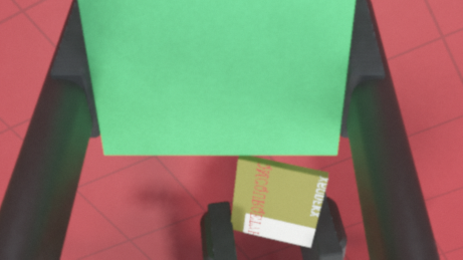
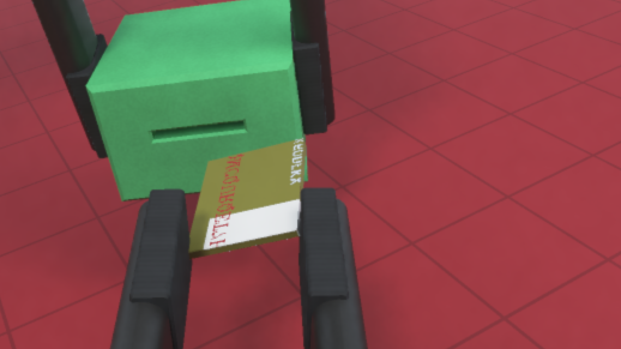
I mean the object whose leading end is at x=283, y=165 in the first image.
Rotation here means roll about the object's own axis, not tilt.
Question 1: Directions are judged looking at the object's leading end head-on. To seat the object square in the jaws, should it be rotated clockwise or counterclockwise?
Counterclockwise

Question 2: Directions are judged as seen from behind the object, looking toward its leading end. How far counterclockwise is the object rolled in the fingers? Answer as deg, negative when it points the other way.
19.1

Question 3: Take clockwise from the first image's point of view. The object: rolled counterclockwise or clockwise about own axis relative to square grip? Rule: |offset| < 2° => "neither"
Clockwise

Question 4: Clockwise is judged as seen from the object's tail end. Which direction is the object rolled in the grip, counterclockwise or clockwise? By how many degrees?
19.1° counterclockwise
